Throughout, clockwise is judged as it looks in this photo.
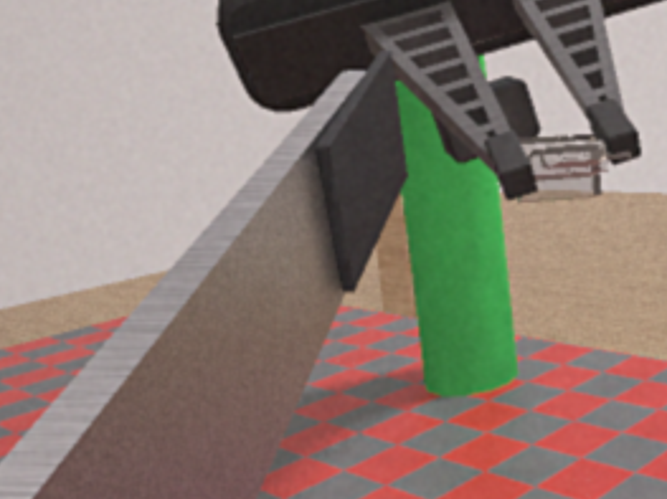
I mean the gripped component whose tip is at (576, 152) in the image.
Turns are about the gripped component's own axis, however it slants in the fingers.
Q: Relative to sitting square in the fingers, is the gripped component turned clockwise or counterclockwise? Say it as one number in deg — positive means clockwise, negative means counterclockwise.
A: 14
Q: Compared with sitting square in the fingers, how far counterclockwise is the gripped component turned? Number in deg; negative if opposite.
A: -14
